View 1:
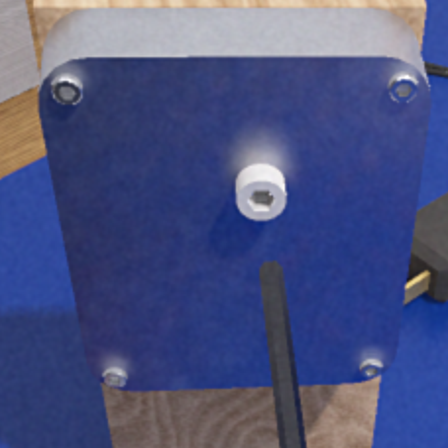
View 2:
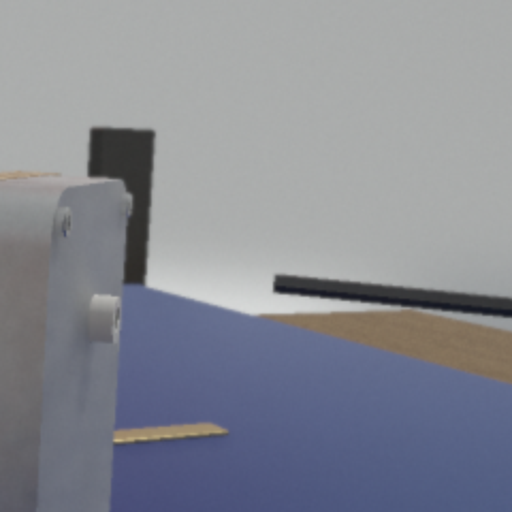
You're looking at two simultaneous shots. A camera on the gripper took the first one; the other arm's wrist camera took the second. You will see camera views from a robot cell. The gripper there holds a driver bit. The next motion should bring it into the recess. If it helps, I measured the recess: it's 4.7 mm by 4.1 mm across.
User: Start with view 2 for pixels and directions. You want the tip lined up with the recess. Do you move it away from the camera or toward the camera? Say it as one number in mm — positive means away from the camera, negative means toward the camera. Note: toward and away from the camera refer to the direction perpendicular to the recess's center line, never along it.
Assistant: 1.4
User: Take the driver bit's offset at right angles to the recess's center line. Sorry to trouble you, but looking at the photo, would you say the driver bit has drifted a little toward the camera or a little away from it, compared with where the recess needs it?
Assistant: toward
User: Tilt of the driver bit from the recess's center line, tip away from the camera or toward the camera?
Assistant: Toward
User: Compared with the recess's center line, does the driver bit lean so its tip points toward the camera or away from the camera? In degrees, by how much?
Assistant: Toward, 2 degrees
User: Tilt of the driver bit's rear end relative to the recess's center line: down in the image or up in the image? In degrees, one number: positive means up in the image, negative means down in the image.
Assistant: -1
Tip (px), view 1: x=270, y=267
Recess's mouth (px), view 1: x=261, y=200
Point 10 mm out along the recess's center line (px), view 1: x=264, y=237
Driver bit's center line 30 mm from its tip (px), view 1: x=289, y=414
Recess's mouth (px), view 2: x=117, y=320
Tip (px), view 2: x=273, y=283
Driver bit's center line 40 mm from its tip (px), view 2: x=507, y=307
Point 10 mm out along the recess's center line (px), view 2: x=169, y=325
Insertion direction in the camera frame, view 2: [-0.96, -0.08, 0.26]
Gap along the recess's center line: 28.4 mm
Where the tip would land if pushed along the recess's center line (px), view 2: x=119, y=271
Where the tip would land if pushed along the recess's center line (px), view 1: x=260, y=157
